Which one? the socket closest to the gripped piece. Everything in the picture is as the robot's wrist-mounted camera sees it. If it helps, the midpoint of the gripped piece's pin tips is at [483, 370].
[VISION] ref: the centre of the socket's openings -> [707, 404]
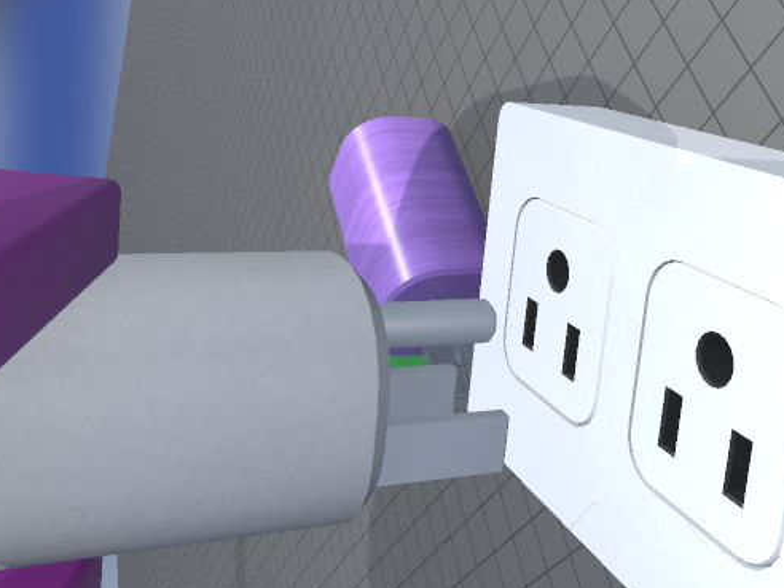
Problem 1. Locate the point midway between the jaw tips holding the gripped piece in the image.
[31, 395]
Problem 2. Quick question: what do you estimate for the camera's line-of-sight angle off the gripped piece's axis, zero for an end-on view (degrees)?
63
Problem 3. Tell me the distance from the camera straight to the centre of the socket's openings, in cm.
12.7 cm
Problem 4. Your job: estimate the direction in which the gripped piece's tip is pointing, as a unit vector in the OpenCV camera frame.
[0.92, 0.03, 0.39]
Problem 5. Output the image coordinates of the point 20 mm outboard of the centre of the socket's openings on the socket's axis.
[569, 418]
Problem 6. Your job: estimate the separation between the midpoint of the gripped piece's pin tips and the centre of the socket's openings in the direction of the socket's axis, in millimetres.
31
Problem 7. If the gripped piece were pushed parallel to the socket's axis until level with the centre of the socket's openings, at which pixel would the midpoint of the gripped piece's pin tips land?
[705, 354]
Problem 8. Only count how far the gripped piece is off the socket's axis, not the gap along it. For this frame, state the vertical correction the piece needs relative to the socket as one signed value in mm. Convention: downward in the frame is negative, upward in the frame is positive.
-6 mm
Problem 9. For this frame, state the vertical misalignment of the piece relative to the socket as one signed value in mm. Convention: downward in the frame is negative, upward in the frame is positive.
+6 mm
